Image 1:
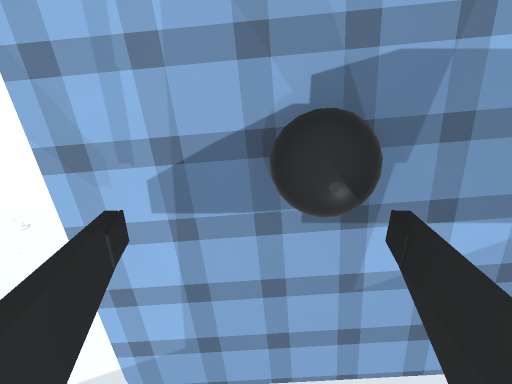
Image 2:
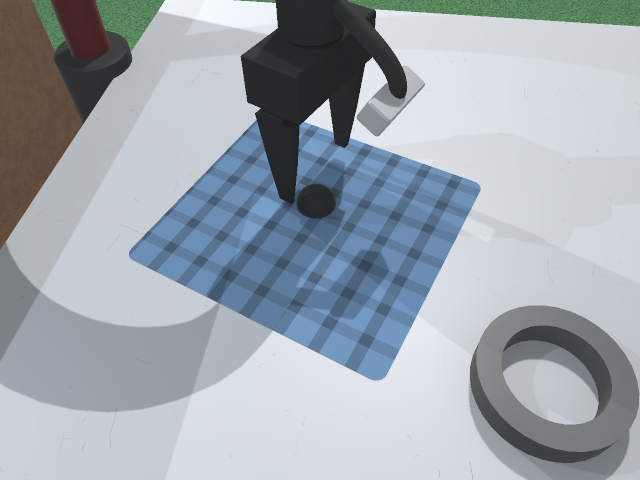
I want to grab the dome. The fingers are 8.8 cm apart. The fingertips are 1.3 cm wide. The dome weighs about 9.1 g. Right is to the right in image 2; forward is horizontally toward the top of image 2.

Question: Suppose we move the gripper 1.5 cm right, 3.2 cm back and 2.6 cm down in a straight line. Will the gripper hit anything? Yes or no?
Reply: Yes
